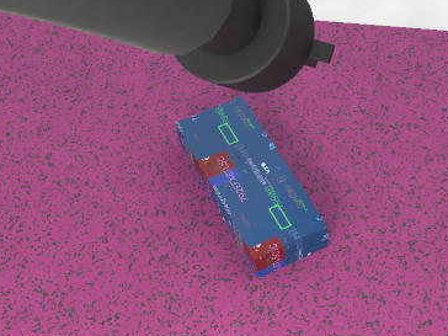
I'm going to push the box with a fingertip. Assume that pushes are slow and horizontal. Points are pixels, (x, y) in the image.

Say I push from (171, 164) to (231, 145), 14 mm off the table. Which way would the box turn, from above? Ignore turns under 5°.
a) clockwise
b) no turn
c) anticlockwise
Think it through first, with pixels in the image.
In the image, it goes mostly right.
The center of mass is at (249, 182).
The push's line passes above the center of mass.
Pushing right, above the center of mass, turns it clockwise.
Answer: a
